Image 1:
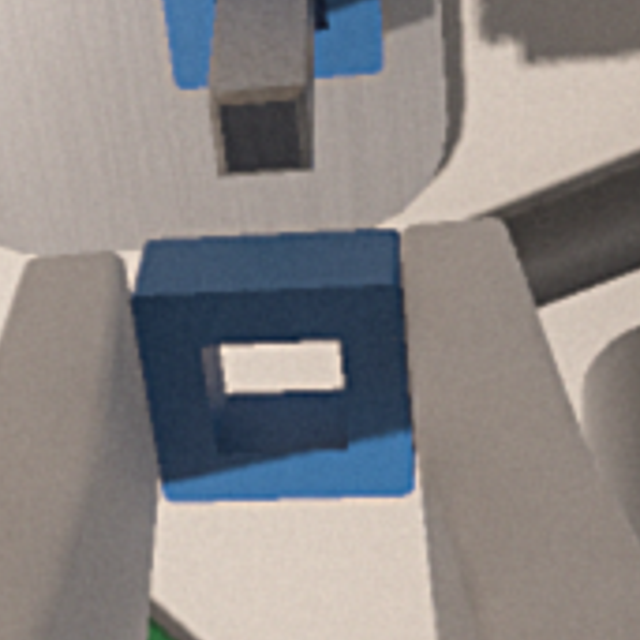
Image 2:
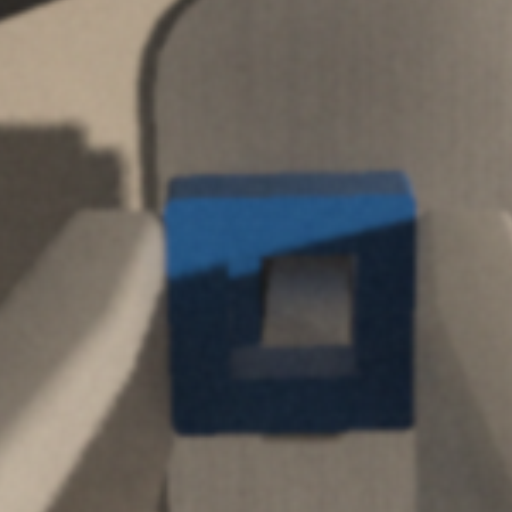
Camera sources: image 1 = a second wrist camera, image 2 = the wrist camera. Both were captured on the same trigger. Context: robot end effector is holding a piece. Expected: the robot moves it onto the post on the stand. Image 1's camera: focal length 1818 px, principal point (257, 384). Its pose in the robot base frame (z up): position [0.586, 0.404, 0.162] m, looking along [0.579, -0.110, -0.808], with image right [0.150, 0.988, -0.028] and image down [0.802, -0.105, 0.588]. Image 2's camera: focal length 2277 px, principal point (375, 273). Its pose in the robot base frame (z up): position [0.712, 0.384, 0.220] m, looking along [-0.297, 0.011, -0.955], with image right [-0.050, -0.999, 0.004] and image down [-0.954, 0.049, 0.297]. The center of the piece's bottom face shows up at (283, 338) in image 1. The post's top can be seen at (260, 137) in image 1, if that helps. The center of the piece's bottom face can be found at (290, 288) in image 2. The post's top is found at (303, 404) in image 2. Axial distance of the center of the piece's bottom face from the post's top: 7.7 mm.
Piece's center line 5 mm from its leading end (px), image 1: (278, 379)
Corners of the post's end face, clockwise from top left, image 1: (218, 105), (295, 99), (302, 167), (226, 173)
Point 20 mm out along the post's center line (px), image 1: (252, 288)
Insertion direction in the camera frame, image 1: [0.03, -0.59, 0.81]
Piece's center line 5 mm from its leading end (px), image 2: (292, 307)
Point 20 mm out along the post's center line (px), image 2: (296, 500)
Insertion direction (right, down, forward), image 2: [0.00, -0.30, 0.95]
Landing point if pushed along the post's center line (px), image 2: (293, 259)
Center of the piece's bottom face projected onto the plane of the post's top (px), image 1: (285, 281)
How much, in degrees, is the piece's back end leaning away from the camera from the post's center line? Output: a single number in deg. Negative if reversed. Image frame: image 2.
-0.9
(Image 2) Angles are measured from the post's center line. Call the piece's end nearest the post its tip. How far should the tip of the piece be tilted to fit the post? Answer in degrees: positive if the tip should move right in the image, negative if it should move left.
+3.0°
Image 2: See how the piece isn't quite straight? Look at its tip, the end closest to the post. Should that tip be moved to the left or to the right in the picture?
Right
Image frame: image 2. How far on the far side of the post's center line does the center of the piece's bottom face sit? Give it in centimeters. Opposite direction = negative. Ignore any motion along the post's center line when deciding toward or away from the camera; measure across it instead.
-1.2
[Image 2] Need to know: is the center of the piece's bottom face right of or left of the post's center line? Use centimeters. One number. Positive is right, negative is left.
-0.2
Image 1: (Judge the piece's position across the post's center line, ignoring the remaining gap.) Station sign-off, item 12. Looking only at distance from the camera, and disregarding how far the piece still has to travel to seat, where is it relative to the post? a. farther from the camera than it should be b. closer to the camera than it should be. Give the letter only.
a
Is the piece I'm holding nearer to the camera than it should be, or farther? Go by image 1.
It's farther than it should be.
